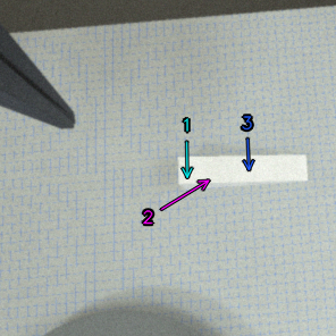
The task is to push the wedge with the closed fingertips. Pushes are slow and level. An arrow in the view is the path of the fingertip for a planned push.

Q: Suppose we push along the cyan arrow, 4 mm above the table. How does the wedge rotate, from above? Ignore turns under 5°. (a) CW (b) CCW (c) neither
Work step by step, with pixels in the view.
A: The push goes from (186, 141) to (187, 177).
In the view, it goes mostly down.
The center of mass is at (229, 171).
The push's line passes left of the center of mass.
Pushing down, left of the center of mass, turns it counterclockwise.
Answer: b
